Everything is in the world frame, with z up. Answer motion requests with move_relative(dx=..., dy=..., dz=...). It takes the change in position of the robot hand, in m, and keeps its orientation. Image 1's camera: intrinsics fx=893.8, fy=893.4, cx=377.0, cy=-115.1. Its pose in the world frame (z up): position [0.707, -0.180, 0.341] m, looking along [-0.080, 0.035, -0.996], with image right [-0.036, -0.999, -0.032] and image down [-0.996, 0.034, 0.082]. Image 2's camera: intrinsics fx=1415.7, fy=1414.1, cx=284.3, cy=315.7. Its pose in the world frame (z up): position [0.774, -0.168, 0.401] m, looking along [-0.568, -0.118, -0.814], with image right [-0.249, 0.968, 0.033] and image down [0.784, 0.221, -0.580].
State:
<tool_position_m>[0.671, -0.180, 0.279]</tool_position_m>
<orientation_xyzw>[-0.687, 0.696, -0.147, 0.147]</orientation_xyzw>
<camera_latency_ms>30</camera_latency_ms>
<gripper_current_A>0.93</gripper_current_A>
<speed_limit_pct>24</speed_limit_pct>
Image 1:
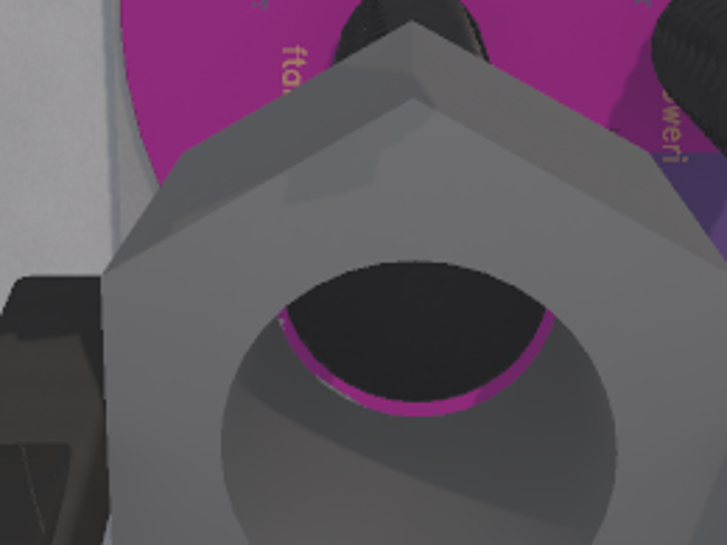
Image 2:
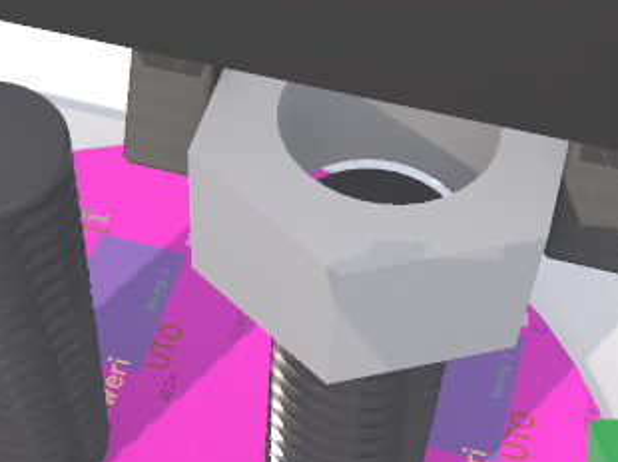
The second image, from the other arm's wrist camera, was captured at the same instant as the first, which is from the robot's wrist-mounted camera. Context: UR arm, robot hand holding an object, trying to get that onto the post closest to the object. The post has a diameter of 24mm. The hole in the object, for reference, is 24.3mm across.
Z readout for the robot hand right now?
0.279 m
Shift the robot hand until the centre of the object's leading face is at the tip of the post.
move_relative(dx=0.000, dy=0.000, dz=0.000)
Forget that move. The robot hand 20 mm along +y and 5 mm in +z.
move_relative(dx=0.000, dy=0.020, dz=0.005)
